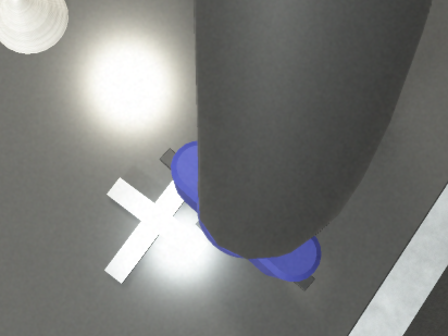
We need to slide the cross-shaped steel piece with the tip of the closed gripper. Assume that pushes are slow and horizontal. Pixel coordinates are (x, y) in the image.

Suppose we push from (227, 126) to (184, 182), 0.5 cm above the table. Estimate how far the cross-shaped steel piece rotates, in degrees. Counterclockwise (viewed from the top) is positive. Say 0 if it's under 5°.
0
